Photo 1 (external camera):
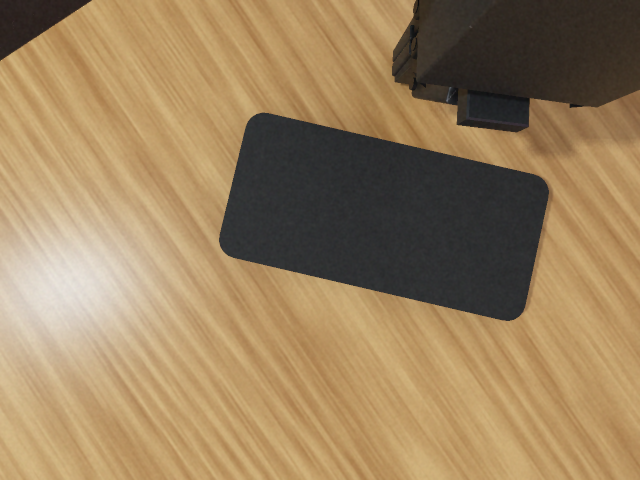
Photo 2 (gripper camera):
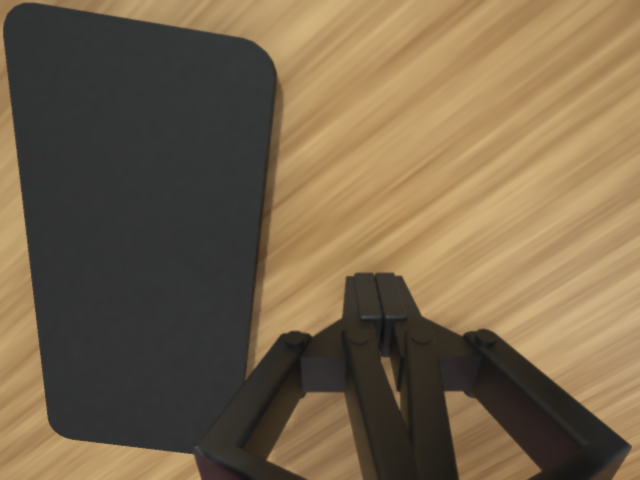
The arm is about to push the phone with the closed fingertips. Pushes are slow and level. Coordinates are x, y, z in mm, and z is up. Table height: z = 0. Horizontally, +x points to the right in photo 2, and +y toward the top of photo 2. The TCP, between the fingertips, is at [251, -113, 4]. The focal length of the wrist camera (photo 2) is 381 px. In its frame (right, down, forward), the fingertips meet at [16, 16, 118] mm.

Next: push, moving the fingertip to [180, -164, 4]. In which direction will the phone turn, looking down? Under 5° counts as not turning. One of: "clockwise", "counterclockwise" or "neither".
clockwise
